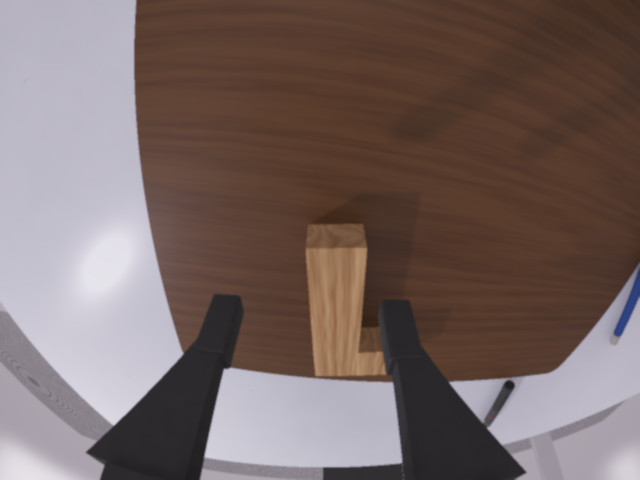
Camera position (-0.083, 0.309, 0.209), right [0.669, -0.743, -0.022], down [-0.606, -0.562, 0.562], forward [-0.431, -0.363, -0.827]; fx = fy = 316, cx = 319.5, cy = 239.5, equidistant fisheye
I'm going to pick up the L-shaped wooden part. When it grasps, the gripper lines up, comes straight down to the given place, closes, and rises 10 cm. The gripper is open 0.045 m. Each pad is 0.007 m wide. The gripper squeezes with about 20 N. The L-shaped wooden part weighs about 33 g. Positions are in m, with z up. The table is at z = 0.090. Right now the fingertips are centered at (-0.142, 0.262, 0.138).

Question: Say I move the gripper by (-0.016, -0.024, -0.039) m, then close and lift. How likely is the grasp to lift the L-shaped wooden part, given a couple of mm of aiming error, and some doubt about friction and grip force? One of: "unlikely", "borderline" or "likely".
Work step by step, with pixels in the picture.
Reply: Open fingertips: (284, 287) and (377, 289)
Their height above the table: 0.008 m
Way in: clear.
The fingers overlap it by 0.010 m from their tips.
Width at the pads: 0.023 m
Once gripped, the pads press on it head-on.
Weight: about 33 g
Center of mass: (348, 323), 0.026 m horizontally from the middle of where it's gripped
The pads can hold that.
Answer: likely

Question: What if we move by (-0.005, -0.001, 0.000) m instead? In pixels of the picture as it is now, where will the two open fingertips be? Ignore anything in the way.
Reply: (237, 312) and (369, 316)

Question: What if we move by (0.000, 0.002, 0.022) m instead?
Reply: (224, 355) and (383, 361)

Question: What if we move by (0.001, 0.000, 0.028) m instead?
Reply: (225, 374) and (392, 380)

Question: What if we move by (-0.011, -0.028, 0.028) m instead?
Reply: (281, 418) and (414, 417)

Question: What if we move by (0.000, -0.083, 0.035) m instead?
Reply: (407, 457) and (502, 441)

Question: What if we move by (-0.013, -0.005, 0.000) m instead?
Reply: (235, 328) and (360, 332)
